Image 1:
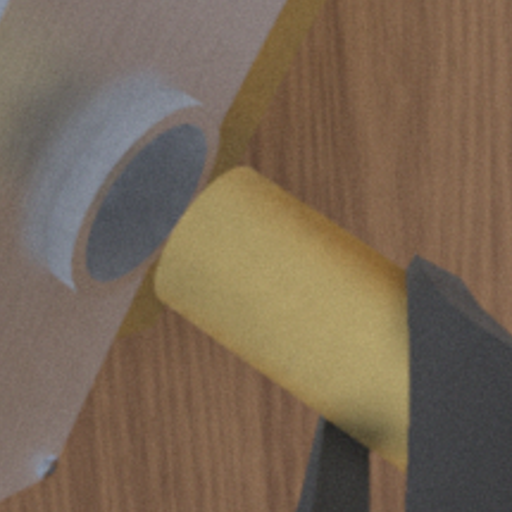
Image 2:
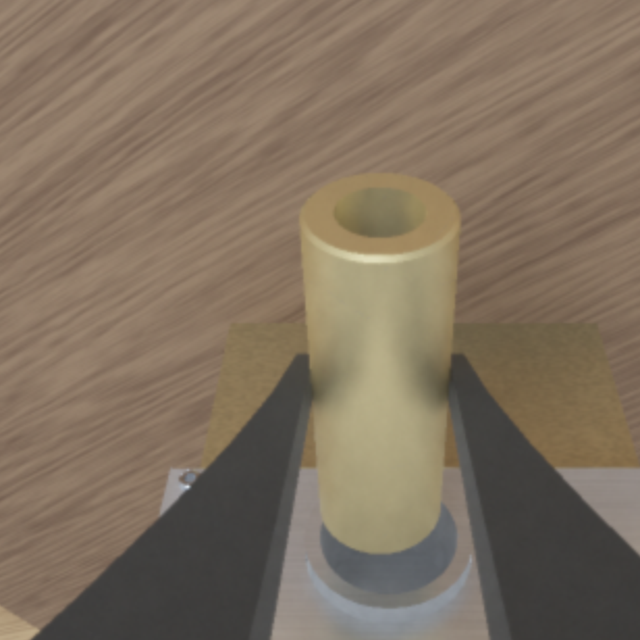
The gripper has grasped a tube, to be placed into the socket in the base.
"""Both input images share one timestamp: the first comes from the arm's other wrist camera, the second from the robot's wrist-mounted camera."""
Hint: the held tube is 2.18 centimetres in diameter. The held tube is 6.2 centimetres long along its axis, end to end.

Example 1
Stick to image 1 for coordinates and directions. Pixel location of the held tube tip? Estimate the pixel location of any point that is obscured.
(207, 234)

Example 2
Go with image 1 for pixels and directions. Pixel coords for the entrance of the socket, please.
(148, 204)

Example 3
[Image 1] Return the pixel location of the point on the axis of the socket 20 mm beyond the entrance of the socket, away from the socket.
(259, 280)

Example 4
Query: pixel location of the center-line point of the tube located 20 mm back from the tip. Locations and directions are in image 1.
(324, 315)

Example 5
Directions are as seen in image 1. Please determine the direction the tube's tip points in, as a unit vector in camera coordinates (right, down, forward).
[-0.82, -0.55, 0.18]

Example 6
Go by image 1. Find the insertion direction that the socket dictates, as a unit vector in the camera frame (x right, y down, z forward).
[-0.82, -0.55, 0.17]

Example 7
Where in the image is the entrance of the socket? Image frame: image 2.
(388, 534)

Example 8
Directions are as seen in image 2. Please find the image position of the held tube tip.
(380, 503)

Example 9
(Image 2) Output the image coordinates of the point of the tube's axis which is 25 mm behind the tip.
(380, 404)

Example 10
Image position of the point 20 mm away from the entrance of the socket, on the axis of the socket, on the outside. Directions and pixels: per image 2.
(389, 463)

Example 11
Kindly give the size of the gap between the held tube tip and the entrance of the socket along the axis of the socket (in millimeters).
11

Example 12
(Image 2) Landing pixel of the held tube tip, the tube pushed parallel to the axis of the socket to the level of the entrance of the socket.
(380, 539)

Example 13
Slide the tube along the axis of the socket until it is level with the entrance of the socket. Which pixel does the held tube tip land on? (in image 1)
(148, 194)

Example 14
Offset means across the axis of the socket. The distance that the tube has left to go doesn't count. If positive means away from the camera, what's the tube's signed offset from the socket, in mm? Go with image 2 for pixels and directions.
-1 mm

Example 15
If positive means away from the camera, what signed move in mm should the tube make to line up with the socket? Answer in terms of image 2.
+1 mm

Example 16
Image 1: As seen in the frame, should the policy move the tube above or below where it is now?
Below
